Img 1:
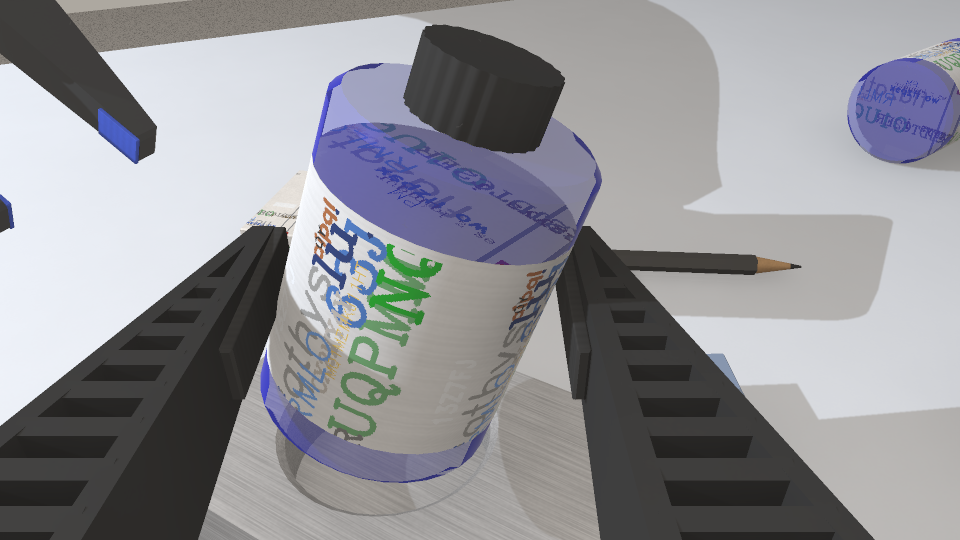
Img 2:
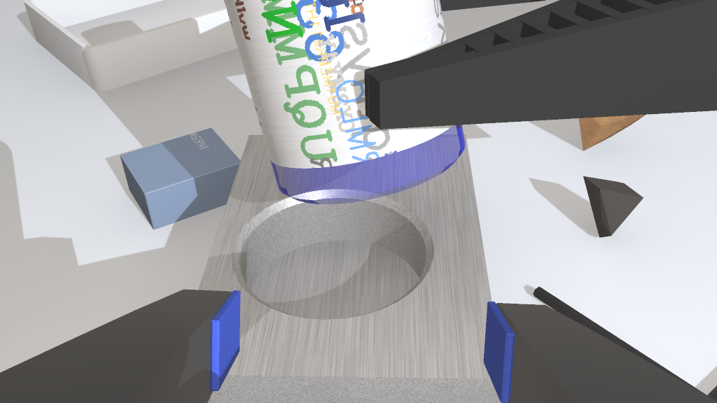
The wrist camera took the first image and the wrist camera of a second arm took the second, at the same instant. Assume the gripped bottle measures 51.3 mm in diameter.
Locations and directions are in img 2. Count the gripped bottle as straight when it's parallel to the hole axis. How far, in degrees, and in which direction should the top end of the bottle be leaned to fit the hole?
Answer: 11° to the right

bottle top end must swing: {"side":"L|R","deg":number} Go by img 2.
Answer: {"side":"R","deg":11}

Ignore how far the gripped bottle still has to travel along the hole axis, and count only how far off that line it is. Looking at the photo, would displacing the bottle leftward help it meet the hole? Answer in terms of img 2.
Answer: Yes

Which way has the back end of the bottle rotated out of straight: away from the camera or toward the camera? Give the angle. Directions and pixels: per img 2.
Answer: Away from the camera, 16°

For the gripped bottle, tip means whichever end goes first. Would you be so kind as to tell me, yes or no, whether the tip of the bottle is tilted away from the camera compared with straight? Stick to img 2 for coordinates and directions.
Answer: No

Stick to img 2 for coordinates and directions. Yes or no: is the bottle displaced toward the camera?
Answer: No
